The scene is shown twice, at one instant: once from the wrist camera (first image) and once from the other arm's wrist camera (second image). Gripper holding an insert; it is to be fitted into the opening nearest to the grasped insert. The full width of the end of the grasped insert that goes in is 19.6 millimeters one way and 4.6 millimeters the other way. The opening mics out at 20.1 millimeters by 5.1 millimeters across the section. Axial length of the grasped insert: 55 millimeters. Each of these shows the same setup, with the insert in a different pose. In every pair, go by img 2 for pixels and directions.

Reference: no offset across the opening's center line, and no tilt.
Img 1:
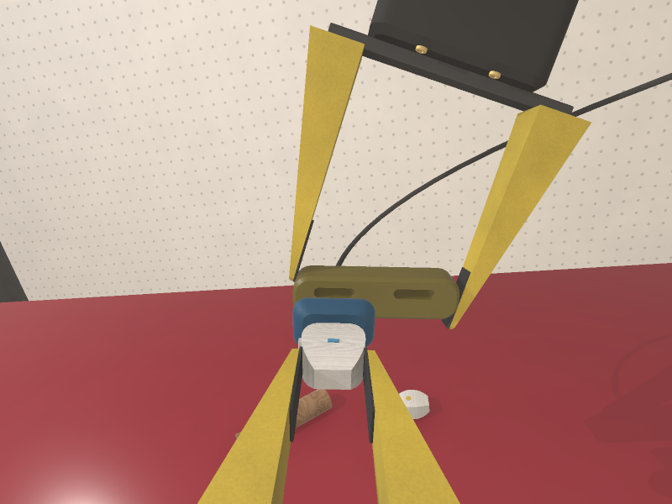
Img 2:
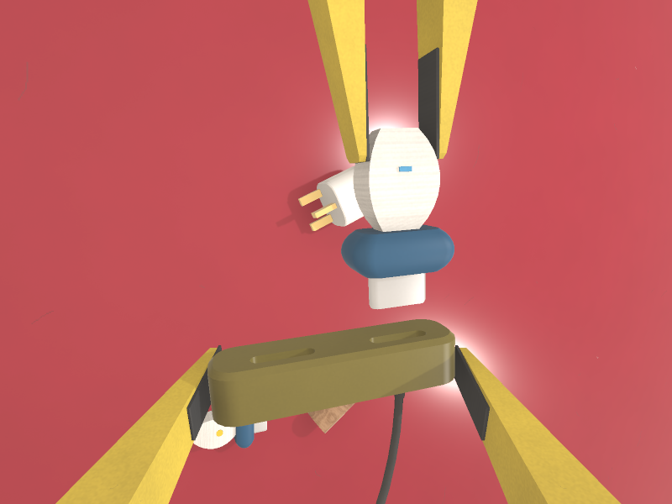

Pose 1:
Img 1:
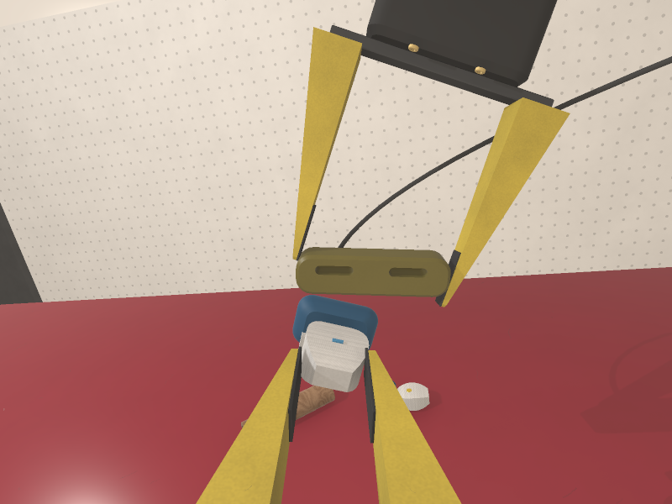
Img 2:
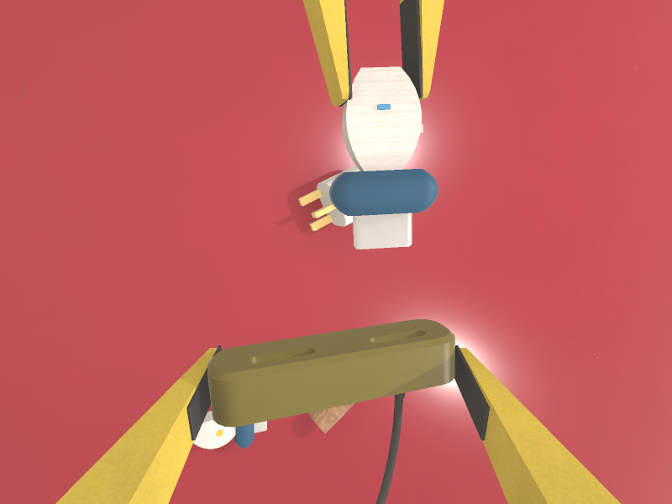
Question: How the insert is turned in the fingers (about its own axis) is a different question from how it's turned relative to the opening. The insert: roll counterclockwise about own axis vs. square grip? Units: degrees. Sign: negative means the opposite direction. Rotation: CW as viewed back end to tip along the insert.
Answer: -12
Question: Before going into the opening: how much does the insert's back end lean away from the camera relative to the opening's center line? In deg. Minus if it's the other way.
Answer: 0
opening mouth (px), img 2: (398, 336)
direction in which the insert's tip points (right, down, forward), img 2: [0.05, 0.98, 0.19]
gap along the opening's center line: 30 mm

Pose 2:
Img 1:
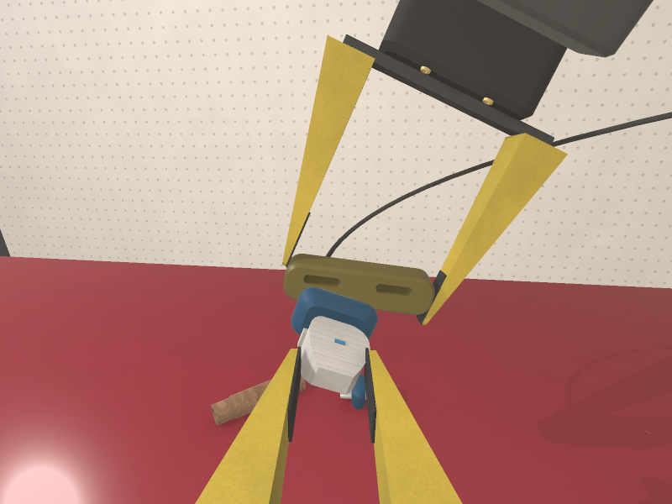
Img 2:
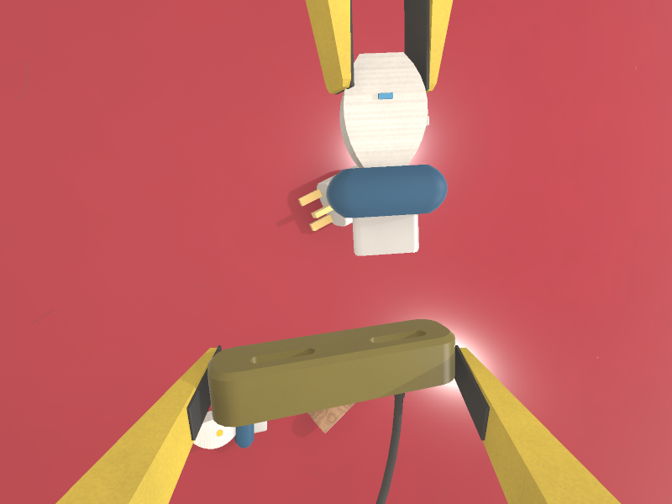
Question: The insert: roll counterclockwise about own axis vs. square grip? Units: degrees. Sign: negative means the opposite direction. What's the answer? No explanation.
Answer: -19
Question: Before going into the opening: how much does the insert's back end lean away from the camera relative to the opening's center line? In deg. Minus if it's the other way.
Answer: +2
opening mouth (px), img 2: (398, 336)
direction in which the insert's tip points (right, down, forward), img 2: [0.06, 0.99, 0.15]
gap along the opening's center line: 30 mm

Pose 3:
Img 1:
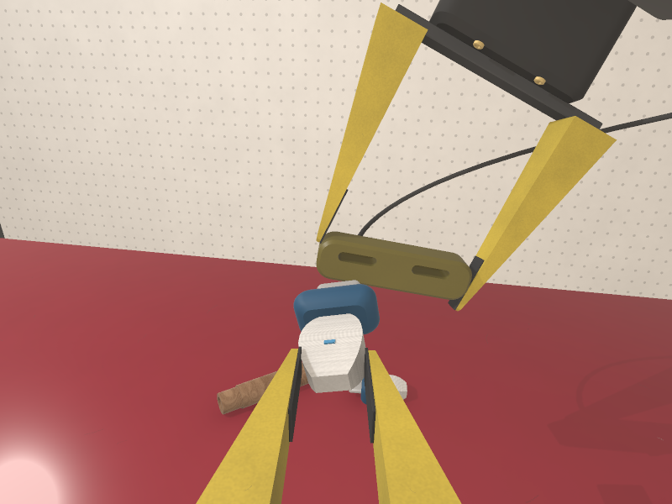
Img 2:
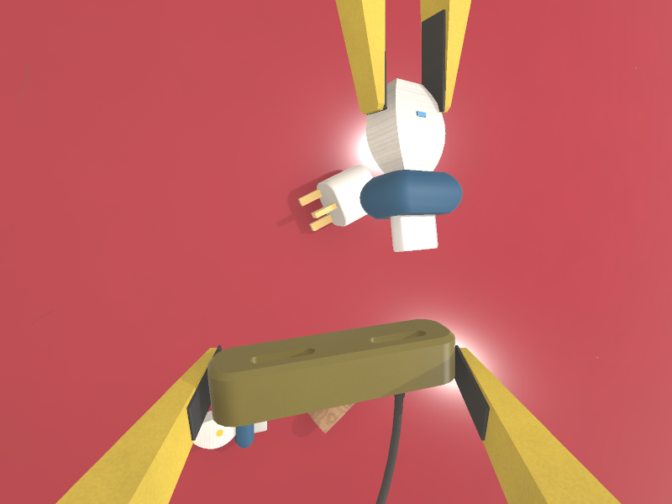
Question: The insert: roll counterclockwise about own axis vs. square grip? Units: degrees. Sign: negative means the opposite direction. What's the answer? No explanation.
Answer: +11
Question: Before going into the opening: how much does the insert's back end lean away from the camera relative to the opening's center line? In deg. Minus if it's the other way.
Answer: +10
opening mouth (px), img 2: (398, 336)
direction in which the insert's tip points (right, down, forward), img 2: [0.09, 1.00, 0.00]
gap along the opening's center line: 28 mm
